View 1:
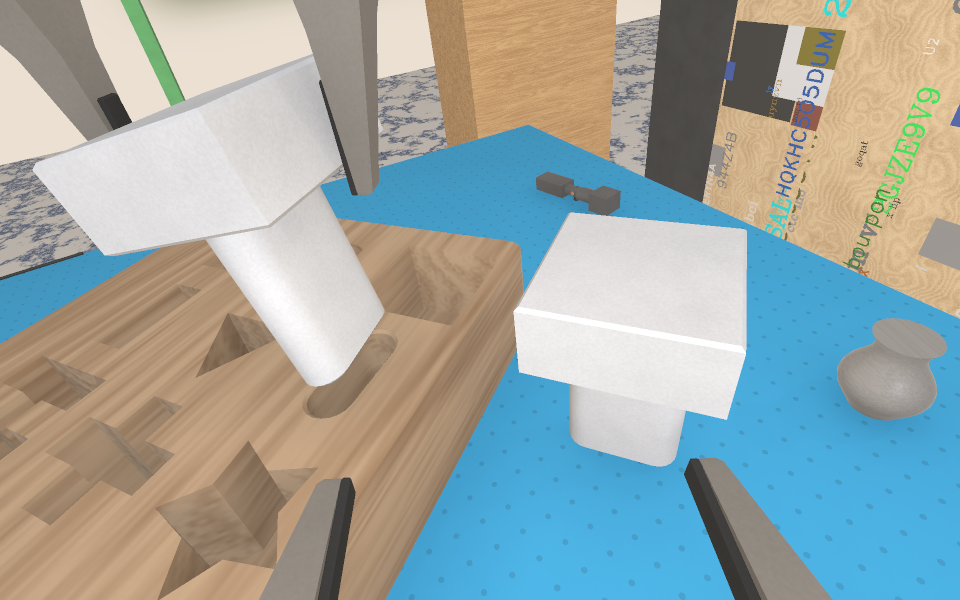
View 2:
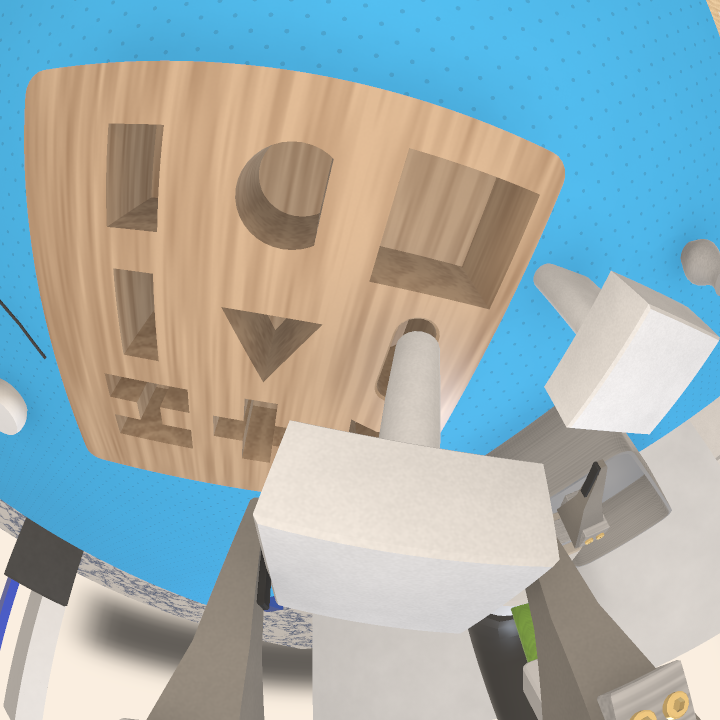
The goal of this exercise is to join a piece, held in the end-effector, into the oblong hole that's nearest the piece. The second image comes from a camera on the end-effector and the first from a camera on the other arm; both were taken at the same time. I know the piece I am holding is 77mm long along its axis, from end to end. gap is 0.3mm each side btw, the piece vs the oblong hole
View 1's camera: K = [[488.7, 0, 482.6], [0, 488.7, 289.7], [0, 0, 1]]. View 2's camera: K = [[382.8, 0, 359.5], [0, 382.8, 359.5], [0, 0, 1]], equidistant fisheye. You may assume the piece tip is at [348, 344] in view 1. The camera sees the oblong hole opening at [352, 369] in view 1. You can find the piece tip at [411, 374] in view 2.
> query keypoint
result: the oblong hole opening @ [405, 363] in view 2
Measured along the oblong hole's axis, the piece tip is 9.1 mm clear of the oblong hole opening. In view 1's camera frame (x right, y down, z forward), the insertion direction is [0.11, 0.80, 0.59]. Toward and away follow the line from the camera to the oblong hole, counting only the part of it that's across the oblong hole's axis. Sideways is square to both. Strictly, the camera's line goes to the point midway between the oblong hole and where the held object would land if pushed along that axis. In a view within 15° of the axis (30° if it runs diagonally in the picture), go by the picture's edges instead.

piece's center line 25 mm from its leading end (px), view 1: [310, 280]
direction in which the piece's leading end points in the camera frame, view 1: [0.30, 0.80, 0.52]
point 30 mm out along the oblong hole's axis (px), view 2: [419, 423]
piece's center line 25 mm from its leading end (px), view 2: [406, 427]
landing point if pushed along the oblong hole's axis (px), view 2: [407, 358]
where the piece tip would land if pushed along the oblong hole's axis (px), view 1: [356, 365]
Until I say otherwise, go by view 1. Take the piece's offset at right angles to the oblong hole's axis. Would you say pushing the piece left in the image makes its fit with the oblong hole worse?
No
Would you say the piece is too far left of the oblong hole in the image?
No
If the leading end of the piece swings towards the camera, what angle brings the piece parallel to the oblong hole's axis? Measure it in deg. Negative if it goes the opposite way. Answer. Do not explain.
-8
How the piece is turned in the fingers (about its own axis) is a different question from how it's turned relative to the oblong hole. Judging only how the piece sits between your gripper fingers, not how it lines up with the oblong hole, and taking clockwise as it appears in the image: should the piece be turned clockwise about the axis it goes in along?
No
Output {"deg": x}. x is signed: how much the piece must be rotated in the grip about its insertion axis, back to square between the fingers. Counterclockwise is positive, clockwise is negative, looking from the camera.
{"deg": 8}
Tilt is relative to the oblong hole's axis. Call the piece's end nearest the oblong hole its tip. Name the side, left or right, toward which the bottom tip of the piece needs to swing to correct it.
left
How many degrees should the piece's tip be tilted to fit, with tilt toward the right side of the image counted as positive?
-9°
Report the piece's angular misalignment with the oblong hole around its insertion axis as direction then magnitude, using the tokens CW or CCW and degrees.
CCW 8
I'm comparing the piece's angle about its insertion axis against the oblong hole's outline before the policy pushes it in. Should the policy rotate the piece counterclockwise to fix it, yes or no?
No.
